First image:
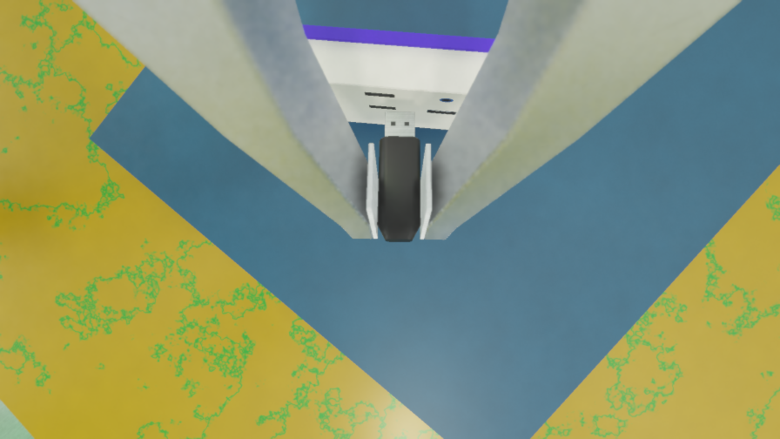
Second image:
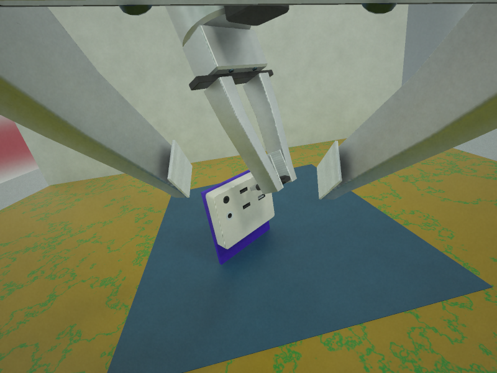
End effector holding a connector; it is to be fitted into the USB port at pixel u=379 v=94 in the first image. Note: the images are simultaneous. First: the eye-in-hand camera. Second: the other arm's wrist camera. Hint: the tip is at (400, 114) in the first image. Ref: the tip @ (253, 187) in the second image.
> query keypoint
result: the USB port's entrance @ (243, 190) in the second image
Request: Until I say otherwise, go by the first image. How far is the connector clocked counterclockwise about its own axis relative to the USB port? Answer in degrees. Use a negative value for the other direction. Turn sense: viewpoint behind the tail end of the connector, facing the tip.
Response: 0
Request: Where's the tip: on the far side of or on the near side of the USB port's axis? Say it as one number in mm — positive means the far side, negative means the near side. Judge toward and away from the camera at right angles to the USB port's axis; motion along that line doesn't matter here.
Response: -2
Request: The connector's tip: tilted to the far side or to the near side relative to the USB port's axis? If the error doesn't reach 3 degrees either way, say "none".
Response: far side
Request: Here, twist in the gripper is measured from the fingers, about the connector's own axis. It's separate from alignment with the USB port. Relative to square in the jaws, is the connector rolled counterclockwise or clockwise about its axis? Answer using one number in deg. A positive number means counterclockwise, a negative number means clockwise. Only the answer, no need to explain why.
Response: 0
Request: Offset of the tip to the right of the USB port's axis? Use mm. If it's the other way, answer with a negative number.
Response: 9
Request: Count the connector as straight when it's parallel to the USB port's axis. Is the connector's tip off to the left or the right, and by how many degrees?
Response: The left, 3°
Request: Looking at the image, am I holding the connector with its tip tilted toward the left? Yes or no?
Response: Yes
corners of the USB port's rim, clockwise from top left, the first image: (364, 91), (394, 94), (394, 97), (365, 95)
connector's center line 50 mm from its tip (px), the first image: (398, 232)
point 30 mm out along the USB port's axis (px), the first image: (373, 167)
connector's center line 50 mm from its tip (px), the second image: (285, 179)
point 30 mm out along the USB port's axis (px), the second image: (262, 195)
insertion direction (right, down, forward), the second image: [-0.69, -0.18, 0.70]
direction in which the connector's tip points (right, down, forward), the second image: [-0.65, 0.17, 0.74]
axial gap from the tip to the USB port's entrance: 8 mm
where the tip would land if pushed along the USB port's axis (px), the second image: (248, 186)
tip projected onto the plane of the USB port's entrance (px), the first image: (401, 95)
